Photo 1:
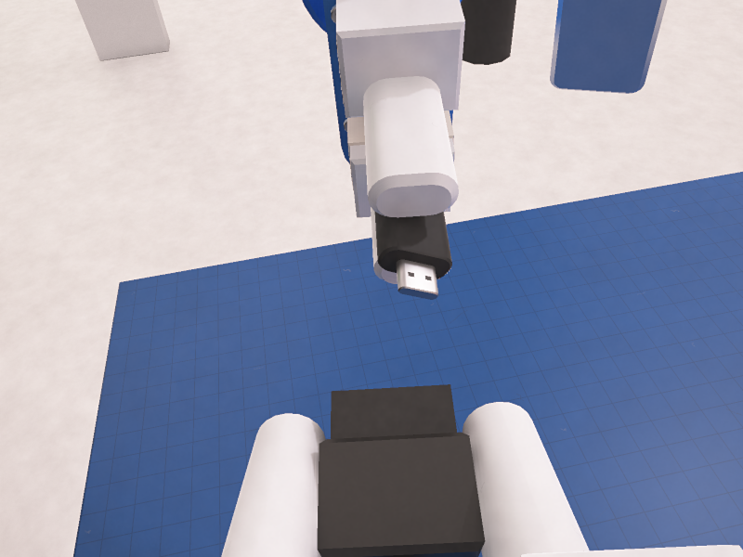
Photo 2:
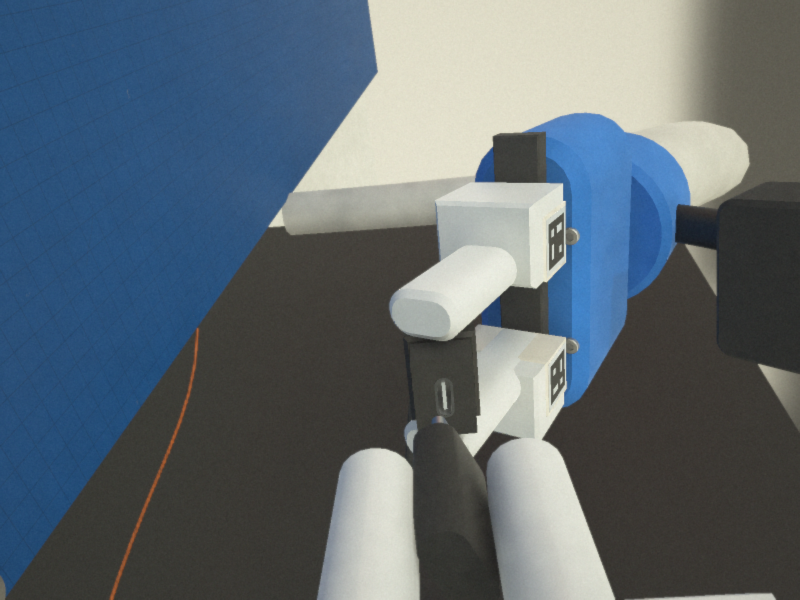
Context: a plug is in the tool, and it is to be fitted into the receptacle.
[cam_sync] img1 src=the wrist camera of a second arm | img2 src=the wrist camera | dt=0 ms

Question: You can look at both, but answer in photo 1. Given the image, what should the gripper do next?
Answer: Roll the plug 24° clockwise, as seen from its back end. Move the plug 6.5 mm left. Then guide it straight in.
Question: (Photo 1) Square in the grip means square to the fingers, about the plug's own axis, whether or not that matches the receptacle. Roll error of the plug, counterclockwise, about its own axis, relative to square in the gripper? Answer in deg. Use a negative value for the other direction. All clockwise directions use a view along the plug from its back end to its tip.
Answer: 24
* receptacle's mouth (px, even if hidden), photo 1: x=391, y=405
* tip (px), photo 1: x=418, y=294
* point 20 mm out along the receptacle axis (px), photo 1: x=385, y=306
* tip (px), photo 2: x=446, y=433
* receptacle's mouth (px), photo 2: x=444, y=397
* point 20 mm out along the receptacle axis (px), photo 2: x=449, y=455
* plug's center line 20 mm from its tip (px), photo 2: x=453, y=515
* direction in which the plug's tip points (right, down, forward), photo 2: [0.04, -0.36, 0.93]
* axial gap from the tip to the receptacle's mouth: 22.5 mm
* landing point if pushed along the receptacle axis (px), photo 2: x=441, y=371
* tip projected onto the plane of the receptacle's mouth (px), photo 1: x=430, y=403
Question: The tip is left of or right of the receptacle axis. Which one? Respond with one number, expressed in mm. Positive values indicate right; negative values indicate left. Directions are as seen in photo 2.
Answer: -0.2
